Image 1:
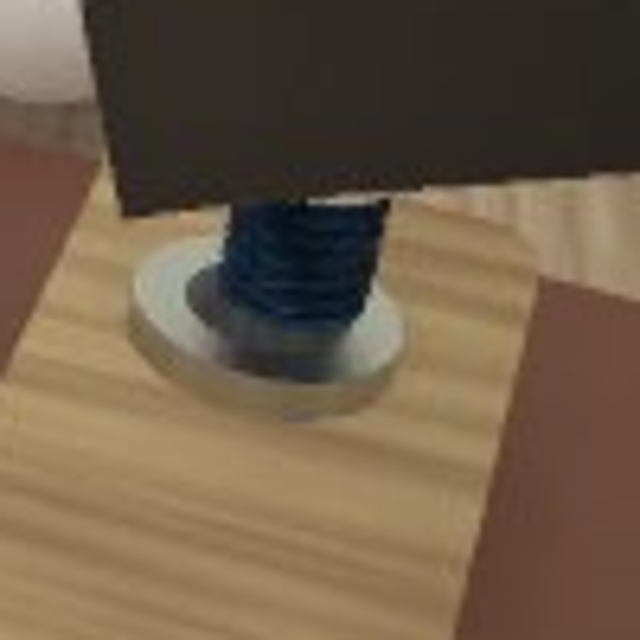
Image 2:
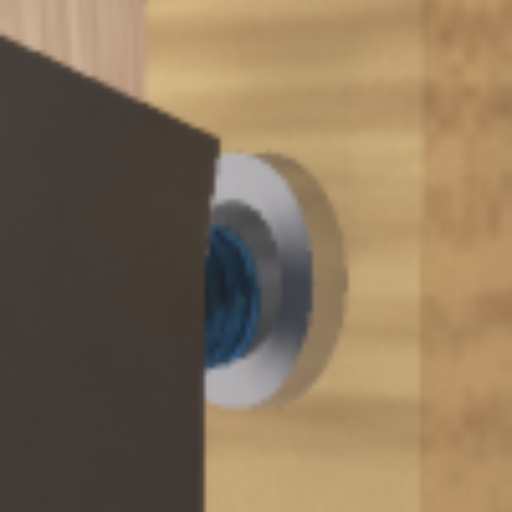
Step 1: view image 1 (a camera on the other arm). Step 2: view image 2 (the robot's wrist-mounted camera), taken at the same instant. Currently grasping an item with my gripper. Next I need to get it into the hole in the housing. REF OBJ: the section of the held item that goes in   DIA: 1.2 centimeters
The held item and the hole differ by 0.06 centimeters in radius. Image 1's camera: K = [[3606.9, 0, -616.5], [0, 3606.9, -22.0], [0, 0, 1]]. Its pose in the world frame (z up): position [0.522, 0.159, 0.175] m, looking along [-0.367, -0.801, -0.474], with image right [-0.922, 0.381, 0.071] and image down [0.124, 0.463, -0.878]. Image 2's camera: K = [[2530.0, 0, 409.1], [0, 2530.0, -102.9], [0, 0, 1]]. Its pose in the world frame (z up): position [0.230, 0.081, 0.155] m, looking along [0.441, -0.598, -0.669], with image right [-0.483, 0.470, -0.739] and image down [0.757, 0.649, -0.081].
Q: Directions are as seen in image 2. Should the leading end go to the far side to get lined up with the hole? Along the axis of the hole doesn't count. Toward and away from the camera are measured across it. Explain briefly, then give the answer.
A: Image 2: leading end at [219, 296], hole at [231, 279]
Image 1: leading end at [291, 293], hole at [267, 306]
Let g be the gap along the axis, d the offset away from image 2's camera, and s the offset downward in image 2
s ≈ 1.3 mm
In image 2 it looks 1.0 mm out along the axis: 0.78 g + 0.62 d = 1.0
In image 1 it looks 1.5 mm across the axis (right is positive): -1.0 d - 0.01 s = 1.5
Solving: g = 2.5 mm, d = -1.5 mm
=> Yes

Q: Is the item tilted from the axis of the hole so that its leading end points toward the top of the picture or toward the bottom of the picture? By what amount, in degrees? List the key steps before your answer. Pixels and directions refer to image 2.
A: Leading end at [219, 296]
10 mm back along its center line: [120, 299]
If it were straight, that would be at [120, 299]
The difference has a component of 0.4 px toward the bottom of the picture
At about 12.7 px/mm, that's 0.4 / 12.7 = 0.0 mm
Its tail end leans asin(0.0 / 10) = 0° that way
=> 0°

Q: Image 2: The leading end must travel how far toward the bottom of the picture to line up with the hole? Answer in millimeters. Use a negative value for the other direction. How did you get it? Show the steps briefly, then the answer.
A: Leading end at [219, 296], hole at [231, 279]
Gap along the axis ≈ 2.5 mm
Pushed straight in, it lands at [243, 295]
Its miss has a component of 16.2 px toward the bottom of the picture
Scale that way ≈ 12.15 px/mm
Offset = 16.2 / 12.15 = 1.3 mm
=> -1.3
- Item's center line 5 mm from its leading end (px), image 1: [303, 239]
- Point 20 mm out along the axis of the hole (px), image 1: [316, 89]
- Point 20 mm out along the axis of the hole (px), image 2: [30, 284]
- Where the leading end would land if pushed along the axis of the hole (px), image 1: [285, 319]

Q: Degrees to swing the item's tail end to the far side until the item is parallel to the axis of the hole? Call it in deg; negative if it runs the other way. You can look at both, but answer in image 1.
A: 0
